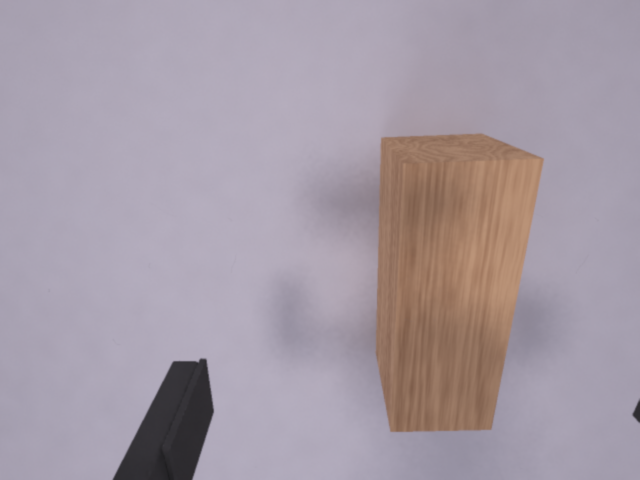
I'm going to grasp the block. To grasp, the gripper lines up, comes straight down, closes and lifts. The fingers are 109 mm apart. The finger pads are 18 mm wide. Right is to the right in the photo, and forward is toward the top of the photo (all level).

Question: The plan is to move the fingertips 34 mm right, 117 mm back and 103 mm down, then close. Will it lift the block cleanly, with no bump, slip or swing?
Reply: No
